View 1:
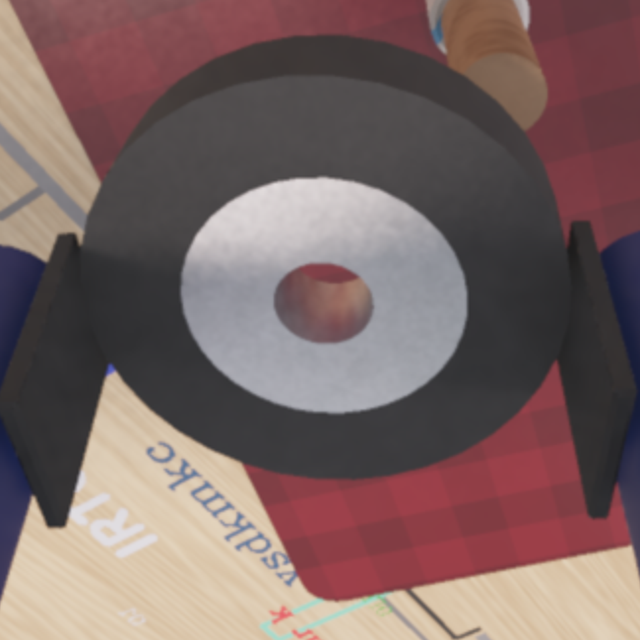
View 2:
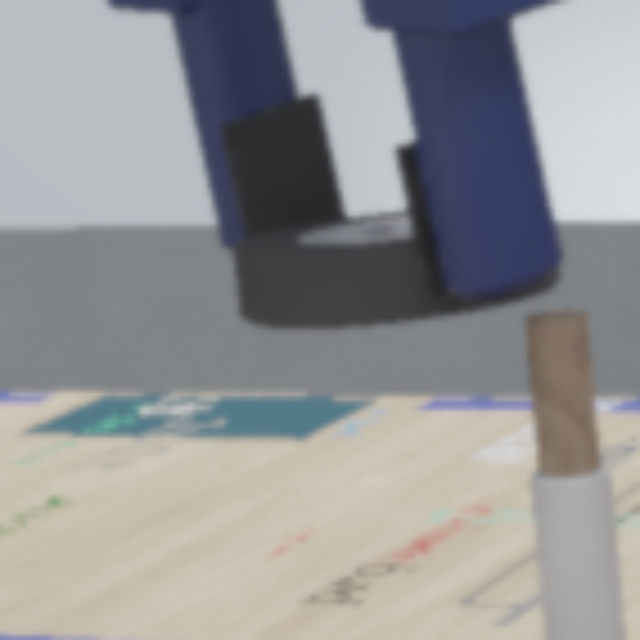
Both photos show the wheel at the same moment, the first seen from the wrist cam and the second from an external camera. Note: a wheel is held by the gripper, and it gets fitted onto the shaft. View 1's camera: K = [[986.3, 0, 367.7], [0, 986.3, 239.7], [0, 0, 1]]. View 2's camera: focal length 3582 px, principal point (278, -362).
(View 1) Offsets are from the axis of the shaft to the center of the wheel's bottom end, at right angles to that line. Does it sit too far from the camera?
Yes.
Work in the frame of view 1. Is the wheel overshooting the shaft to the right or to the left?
left
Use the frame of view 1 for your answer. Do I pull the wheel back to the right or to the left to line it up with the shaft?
right
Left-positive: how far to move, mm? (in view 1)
-17.6 mm
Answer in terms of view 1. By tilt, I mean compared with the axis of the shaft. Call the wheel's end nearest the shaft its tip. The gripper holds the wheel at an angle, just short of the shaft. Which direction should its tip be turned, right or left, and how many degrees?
Left, 3.1 degrees
